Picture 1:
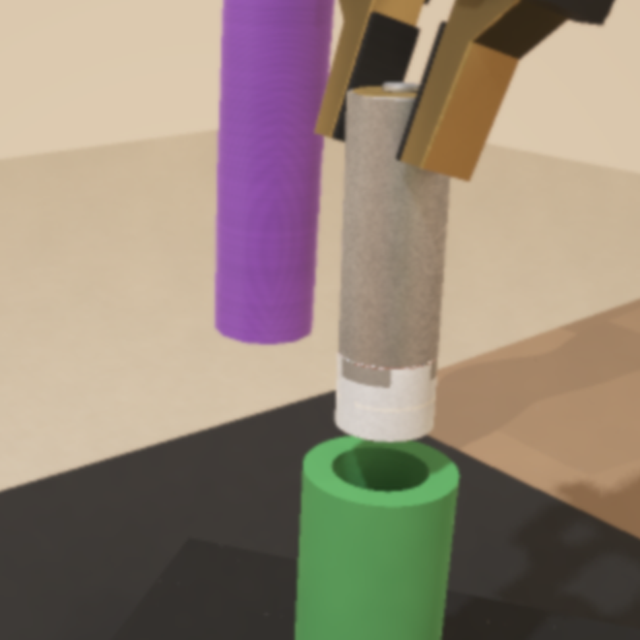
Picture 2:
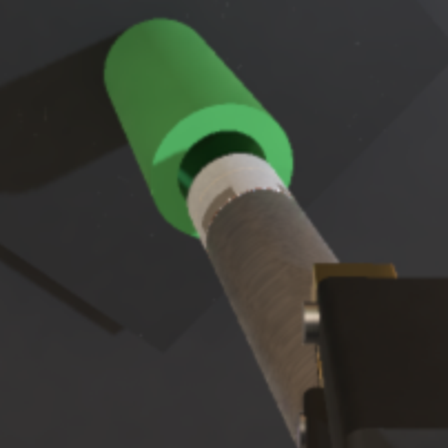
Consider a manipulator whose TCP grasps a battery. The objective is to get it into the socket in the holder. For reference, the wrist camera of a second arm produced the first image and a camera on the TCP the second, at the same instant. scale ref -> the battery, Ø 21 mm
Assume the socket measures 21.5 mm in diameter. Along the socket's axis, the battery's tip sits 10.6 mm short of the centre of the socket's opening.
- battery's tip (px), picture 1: [384, 423]
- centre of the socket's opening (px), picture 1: [380, 468]
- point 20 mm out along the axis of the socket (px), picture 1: [386, 384]
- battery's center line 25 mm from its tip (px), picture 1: [389, 313]
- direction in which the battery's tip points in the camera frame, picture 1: [0.01, 0.93, 0.37]
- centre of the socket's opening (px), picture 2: [223, 173]
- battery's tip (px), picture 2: [233, 196]
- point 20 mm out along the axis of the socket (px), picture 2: [248, 212]
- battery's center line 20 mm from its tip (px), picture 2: [261, 243]
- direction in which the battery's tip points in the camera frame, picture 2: [-0.28, -0.42, 0.86]
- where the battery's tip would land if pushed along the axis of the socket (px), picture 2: [221, 176]
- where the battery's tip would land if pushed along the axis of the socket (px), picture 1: [380, 466]
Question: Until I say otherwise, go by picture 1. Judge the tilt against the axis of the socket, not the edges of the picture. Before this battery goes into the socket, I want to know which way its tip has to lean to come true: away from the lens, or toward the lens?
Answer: Away from the lens
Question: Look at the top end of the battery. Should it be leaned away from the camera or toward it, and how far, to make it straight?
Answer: Toward the camera, 2 degrees
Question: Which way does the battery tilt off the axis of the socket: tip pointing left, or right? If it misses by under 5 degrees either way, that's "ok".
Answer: ok
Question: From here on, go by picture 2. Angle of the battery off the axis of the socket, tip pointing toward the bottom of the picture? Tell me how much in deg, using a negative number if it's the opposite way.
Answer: -2
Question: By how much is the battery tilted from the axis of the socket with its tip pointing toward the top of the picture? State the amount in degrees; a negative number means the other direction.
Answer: 2
